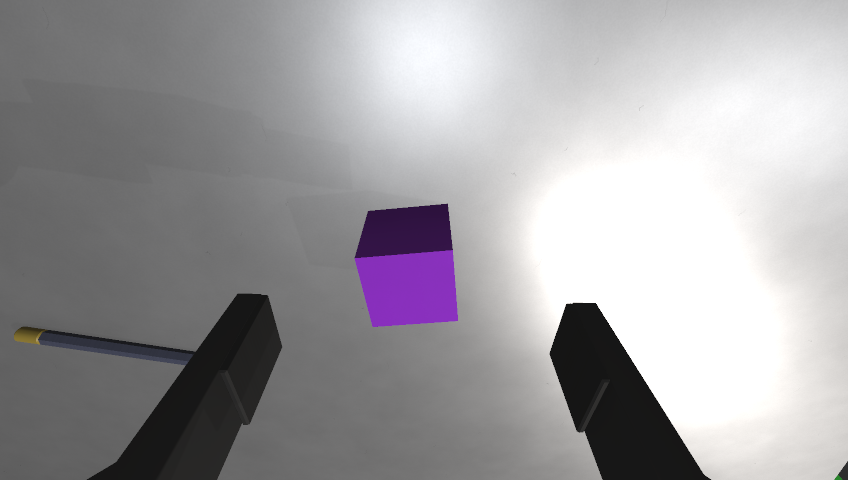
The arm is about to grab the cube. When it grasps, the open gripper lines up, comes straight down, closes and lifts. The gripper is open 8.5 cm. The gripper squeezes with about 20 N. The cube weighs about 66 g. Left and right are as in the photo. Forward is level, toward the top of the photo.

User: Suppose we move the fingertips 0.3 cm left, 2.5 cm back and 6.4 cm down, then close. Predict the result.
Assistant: It's held firmly, and lifts cleanly.
